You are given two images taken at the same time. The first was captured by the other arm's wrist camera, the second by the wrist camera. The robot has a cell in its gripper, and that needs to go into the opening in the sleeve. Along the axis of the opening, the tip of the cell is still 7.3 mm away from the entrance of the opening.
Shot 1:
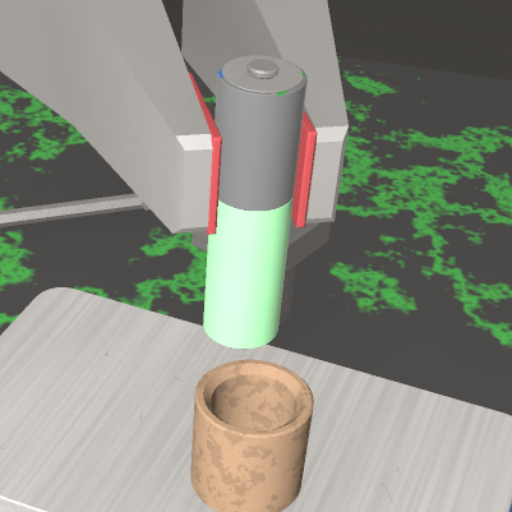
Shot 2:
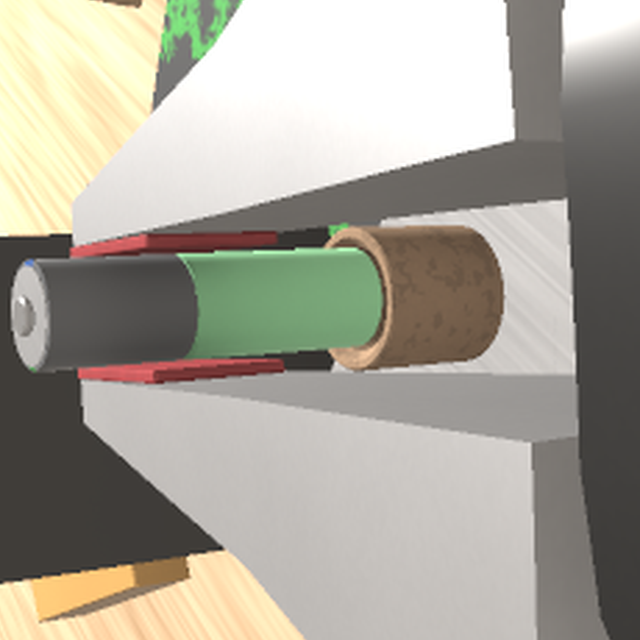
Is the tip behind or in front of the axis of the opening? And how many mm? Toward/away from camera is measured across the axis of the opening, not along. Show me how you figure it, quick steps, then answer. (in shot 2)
Shot 2: tip at (355, 297), opening at (350, 299)
Shot 1: tip at (240, 327), opening at (254, 395)
Let g be the gap along the axis, d the offset away from shot 2's camera, and s the offset downward in shot 2
s ≈ -0.3 mm
In shot 2 it looks -0.7 mm out along the axis: 0.83 g + 0.56 d = -0.7
In shot 1 it looks 12.7 mm out along the axis: 0.76 g - 0.61 d + 0.2 s = 12.7
Solving: g = 7.2 mm, d = -11.9 mm
Final answer: in front, 11.9 mm
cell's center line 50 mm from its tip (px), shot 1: (262, 73)
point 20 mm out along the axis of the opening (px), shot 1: (263, 309)
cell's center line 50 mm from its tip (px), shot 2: (28, 316)
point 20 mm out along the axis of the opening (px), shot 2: (238, 305)
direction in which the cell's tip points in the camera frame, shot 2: [0.86, -0.07, 0.50]
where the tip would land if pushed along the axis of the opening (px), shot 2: (395, 294)
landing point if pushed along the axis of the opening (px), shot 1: (238, 357)

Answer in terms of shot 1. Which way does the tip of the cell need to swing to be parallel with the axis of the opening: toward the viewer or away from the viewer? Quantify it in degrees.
0°
